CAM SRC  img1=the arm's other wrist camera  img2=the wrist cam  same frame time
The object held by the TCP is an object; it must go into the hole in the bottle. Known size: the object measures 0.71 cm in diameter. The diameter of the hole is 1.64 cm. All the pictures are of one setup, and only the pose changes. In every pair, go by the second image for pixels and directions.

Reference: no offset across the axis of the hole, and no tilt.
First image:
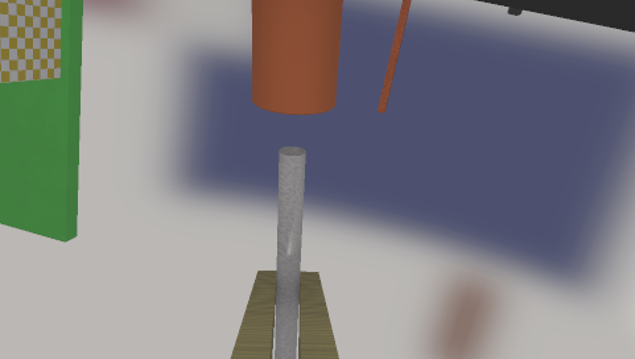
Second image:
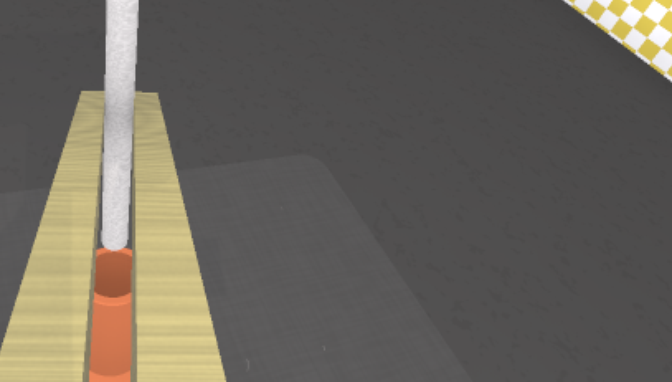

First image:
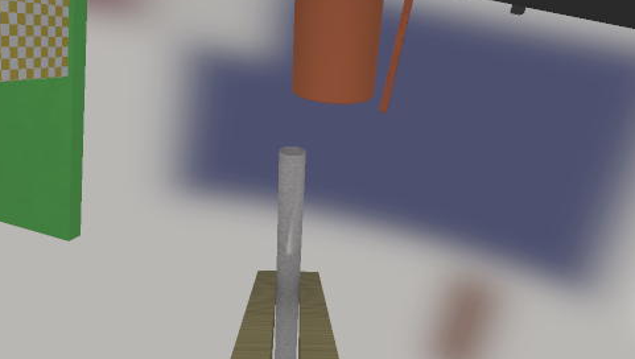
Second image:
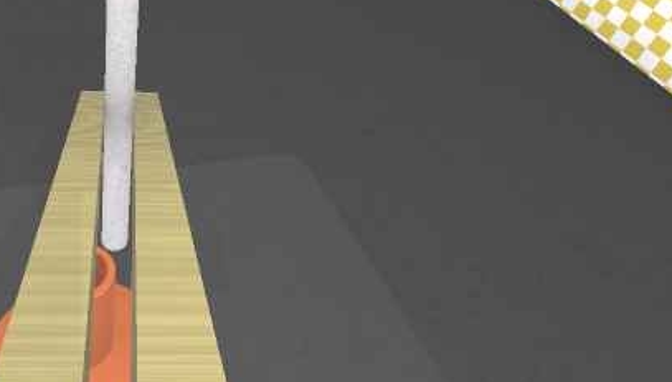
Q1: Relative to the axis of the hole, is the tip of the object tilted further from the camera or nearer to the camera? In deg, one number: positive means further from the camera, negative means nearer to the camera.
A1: 0
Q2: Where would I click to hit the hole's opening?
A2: (79, 270)

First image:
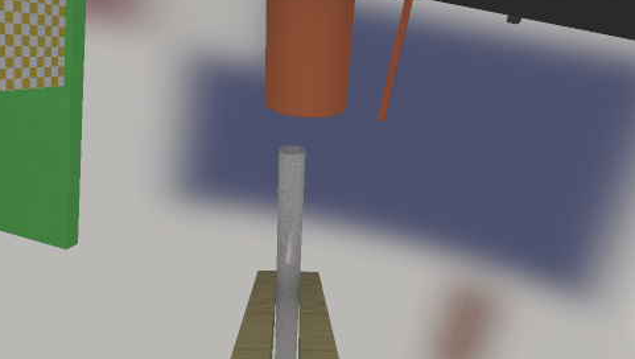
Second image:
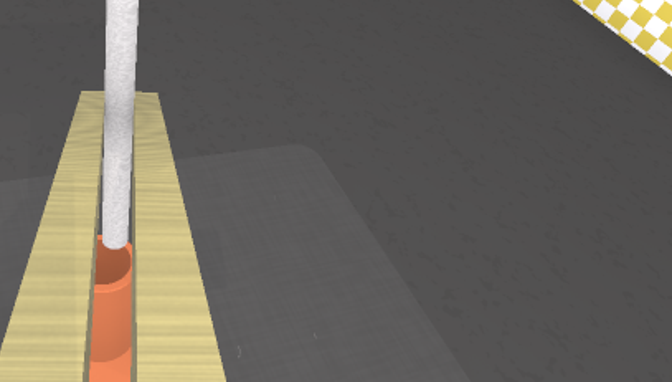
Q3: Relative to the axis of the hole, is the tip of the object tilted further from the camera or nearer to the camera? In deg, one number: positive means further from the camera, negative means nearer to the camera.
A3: 0
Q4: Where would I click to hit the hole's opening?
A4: (103, 261)

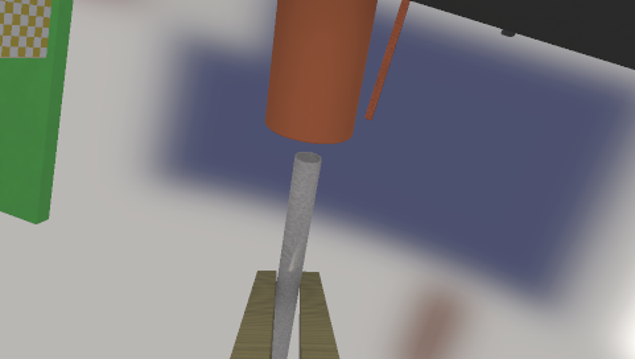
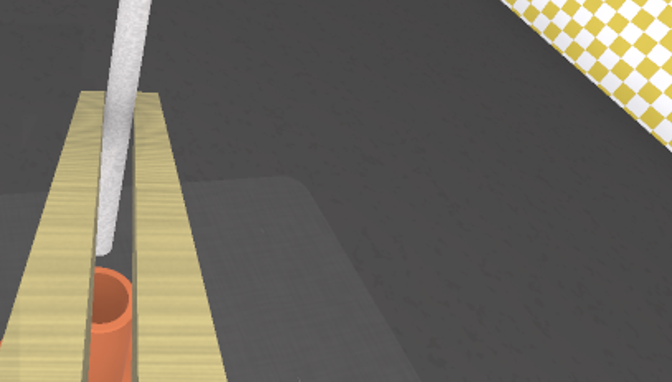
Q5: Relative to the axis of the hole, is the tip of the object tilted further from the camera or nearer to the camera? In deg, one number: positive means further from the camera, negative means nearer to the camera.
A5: -3
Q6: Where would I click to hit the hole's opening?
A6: (98, 297)

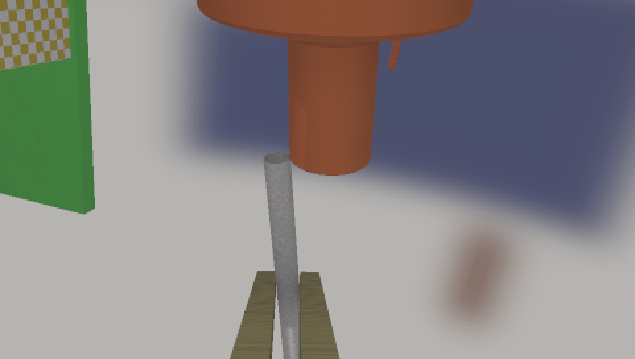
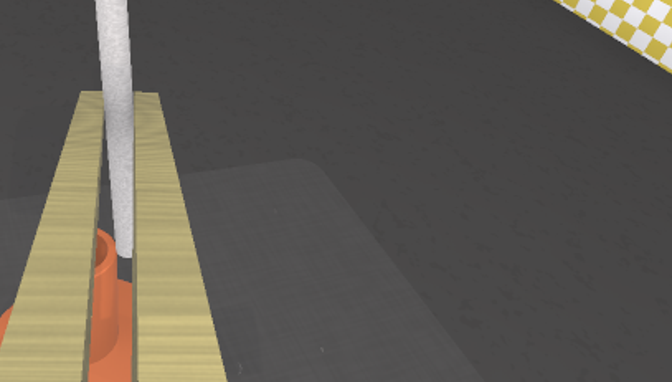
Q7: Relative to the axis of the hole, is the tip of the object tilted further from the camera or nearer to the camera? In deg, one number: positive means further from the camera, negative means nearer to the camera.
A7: 0
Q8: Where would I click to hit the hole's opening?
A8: (77, 251)

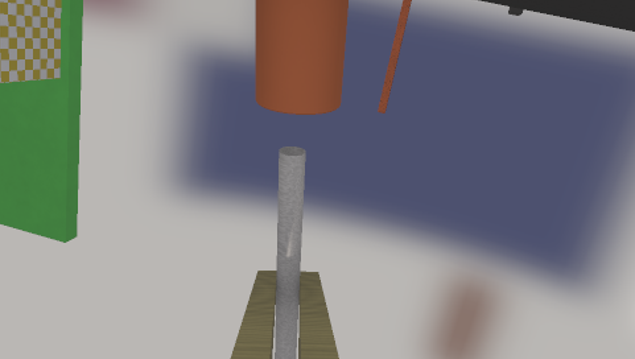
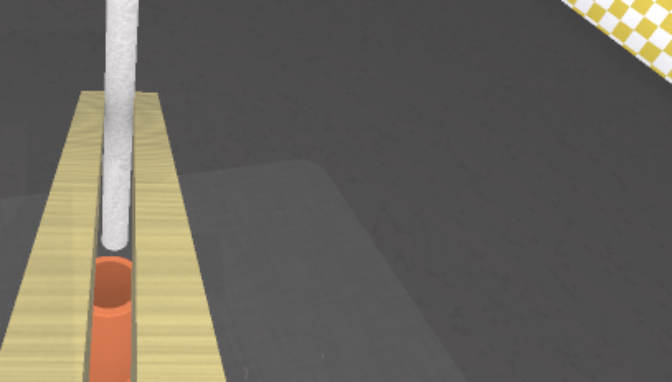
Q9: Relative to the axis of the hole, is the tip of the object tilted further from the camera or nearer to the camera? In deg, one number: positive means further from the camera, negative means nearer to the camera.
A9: 0
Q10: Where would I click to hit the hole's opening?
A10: (109, 284)
